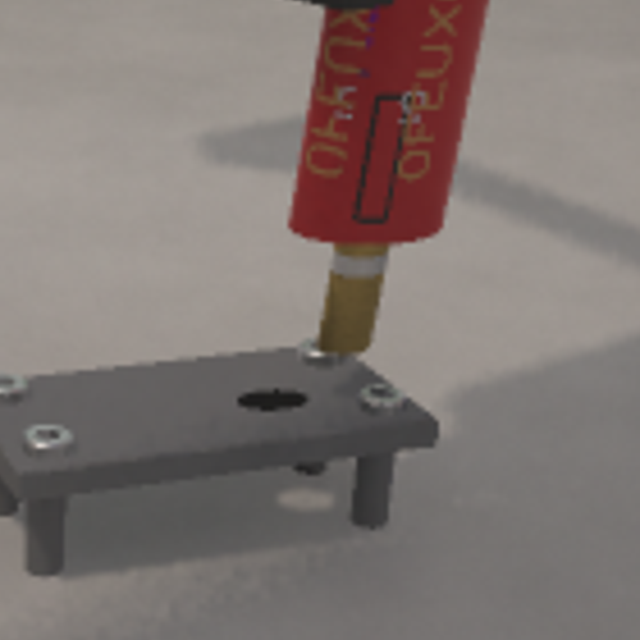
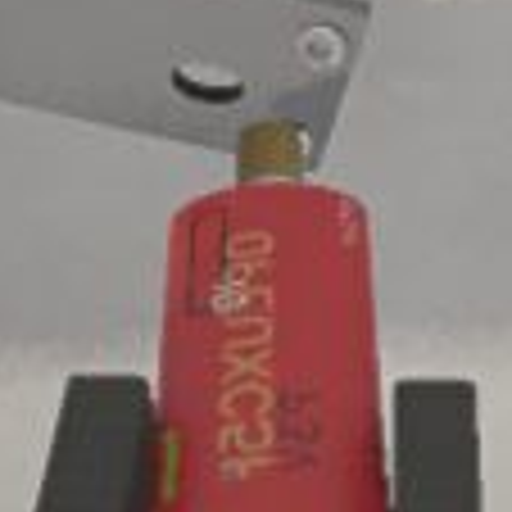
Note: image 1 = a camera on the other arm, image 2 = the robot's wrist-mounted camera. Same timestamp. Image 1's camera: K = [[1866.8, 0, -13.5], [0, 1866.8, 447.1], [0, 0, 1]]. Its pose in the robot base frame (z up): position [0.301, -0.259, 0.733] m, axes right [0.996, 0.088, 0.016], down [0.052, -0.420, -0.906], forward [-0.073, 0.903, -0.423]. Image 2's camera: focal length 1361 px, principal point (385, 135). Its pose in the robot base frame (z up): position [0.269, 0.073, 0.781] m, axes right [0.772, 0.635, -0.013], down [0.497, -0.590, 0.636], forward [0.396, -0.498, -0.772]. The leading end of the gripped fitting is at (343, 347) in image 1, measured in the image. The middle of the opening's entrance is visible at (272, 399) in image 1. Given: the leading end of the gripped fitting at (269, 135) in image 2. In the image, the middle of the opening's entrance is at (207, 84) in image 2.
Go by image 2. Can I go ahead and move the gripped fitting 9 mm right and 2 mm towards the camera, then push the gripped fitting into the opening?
No. That move goes the wrong way. Swing the gripped fitting's tail end 4.6 deg left, pivoting on its tip. Roll it 18.5 deg clockwise, as seen from its tail end. Move the gripped fitting 9 mm left and 2 mm towards the camera. Then push it straight in.

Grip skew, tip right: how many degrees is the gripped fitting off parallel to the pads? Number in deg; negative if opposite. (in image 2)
-4.4

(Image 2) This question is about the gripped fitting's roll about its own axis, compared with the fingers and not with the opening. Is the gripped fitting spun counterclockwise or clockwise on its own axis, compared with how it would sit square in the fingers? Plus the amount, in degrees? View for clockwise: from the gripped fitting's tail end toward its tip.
Counterclockwise, 2.4 deg

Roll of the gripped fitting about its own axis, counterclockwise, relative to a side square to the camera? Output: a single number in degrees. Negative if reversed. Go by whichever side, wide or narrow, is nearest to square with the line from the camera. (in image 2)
5.5
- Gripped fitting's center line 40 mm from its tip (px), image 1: (400, 45)
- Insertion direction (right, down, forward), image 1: [-0.02, 0.91, 0.42]
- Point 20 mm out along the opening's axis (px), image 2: (188, 181)
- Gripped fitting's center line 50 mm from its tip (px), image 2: (268, 447)
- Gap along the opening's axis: 7 mm
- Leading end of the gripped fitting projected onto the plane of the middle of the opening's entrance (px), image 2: (273, 103)
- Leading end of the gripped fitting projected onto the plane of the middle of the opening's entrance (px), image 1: (338, 394)

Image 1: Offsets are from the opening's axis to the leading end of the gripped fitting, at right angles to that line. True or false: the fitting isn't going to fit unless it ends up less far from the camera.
True

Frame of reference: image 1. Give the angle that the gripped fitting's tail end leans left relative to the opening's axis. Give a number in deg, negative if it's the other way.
-4.4

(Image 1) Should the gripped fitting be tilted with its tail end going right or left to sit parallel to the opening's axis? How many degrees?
Left, 4.4 deg
